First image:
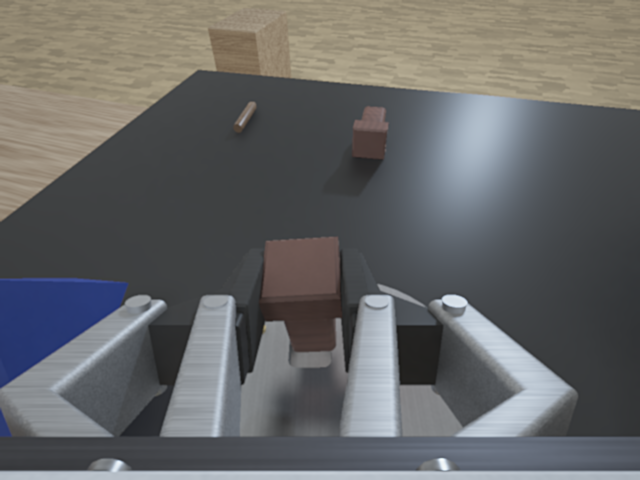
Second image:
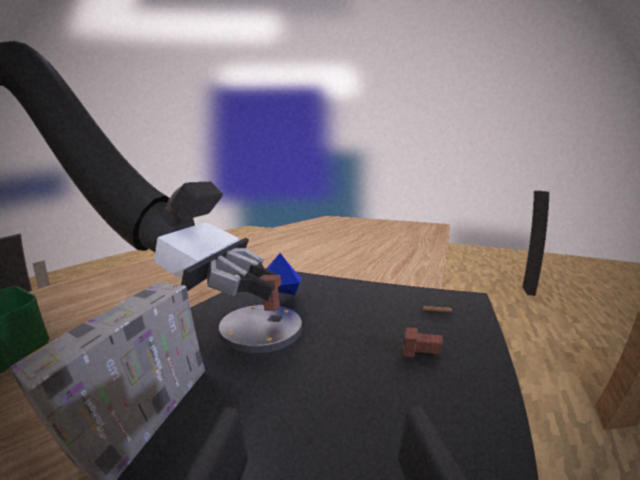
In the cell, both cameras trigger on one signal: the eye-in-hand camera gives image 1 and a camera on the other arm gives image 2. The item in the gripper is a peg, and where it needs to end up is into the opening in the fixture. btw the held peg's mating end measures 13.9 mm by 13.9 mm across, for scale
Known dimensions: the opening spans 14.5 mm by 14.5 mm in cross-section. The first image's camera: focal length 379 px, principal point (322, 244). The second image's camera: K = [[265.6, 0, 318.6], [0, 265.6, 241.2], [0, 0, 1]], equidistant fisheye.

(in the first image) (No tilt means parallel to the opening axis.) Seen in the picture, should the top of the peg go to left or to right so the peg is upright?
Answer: right

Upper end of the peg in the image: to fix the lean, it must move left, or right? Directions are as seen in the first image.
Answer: right

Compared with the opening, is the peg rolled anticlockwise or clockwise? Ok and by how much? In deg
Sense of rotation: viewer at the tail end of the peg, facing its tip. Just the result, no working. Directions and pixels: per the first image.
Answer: 0°

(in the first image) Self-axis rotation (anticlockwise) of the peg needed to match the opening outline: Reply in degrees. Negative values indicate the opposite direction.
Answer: 0

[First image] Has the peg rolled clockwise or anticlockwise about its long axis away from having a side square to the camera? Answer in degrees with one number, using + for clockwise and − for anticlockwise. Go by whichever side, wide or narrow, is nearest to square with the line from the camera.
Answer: 12

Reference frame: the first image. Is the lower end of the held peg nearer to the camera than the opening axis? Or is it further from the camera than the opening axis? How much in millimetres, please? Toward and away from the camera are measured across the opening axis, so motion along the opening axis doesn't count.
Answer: 1.7 mm nearer

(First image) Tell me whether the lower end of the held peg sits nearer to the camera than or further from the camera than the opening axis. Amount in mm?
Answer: 1.7 mm nearer

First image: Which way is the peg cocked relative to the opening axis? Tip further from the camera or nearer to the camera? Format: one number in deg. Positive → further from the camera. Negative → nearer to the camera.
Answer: 4

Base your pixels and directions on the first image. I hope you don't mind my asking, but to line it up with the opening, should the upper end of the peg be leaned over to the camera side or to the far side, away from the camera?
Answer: Far side
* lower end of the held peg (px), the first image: (314, 331)
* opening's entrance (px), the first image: (310, 347)
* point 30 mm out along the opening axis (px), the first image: (305, 294)
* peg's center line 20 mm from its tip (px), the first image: (306, 297)
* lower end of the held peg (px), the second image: (272, 308)
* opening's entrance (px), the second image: (274, 318)
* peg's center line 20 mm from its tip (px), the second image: (269, 290)
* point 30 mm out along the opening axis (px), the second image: (272, 292)
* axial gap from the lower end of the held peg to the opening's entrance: 12.6 mm
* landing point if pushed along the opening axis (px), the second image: (273, 319)
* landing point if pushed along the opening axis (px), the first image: (315, 351)

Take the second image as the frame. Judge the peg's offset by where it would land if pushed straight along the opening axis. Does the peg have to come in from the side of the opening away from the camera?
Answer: No

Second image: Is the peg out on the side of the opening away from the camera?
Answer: No
